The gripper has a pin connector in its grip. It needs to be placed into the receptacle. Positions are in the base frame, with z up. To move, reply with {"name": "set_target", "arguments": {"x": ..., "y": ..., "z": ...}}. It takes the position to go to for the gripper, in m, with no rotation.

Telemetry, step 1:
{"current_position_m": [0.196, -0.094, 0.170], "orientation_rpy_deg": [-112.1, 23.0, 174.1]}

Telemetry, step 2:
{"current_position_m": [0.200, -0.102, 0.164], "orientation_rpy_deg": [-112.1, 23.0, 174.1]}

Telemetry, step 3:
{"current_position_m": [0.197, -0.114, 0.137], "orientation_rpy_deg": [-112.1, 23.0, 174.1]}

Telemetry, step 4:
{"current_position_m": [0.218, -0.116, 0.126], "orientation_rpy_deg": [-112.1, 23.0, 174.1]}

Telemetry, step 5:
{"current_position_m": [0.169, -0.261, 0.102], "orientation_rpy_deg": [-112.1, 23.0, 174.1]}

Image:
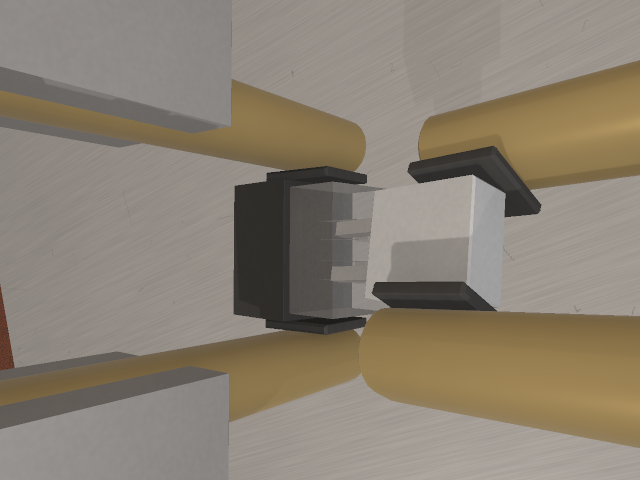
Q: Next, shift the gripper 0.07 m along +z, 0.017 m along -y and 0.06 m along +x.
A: {"name": "set_target", "arguments": {"x": 0.229, "y": -0.278, "z": 0.172}}
